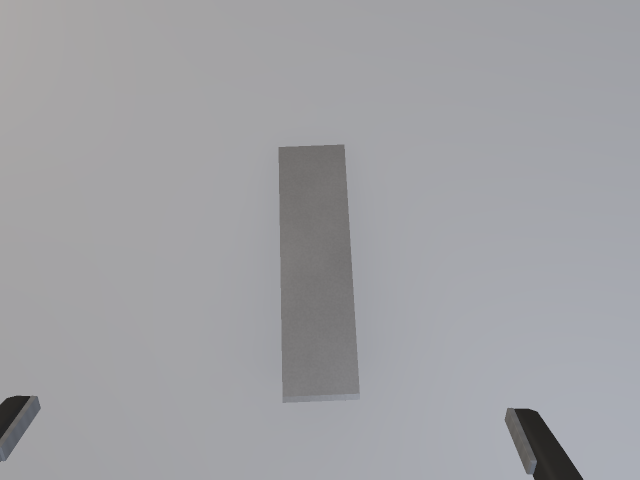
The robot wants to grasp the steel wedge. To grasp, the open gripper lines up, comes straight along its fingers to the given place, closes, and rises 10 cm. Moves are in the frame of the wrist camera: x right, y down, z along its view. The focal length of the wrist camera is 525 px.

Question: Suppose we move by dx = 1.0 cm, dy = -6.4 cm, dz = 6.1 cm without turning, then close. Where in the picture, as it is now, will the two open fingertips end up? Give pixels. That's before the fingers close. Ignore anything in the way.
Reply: (160, 167) and (472, 175)

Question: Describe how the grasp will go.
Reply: The fingers miss it, and close on air.

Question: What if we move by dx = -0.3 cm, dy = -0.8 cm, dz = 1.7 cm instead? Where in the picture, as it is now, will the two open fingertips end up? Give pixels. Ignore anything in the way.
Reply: (62, 352) and (471, 362)
